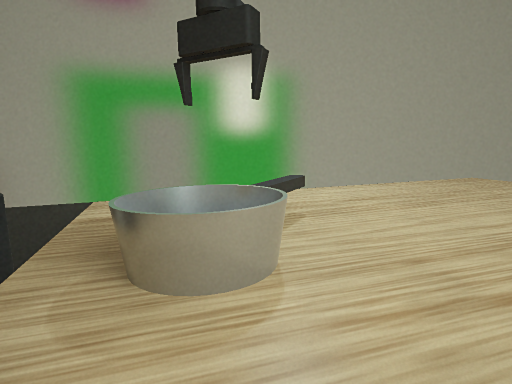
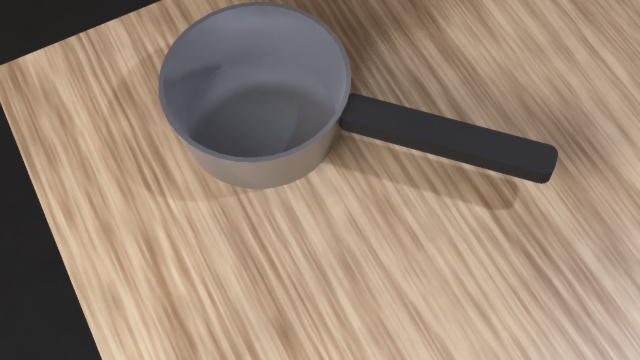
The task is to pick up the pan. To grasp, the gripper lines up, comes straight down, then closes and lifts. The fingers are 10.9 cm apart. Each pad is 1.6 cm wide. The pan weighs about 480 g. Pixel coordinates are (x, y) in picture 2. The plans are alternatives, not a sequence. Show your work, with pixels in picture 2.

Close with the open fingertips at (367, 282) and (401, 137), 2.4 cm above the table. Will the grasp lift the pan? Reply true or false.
Way in: a finger hits the pan at (415, 120).
Answer: false

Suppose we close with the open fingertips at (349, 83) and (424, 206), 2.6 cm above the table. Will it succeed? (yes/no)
Way in: a finger hits the pan at (347, 61).
Answer: no
